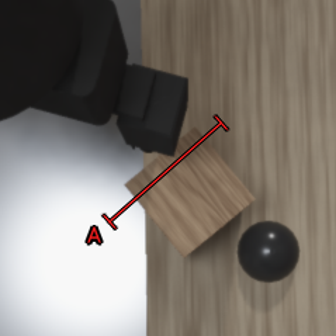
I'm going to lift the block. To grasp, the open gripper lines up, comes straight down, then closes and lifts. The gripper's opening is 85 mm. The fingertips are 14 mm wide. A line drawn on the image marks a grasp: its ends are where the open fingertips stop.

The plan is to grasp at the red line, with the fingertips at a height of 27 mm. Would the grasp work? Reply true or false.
true
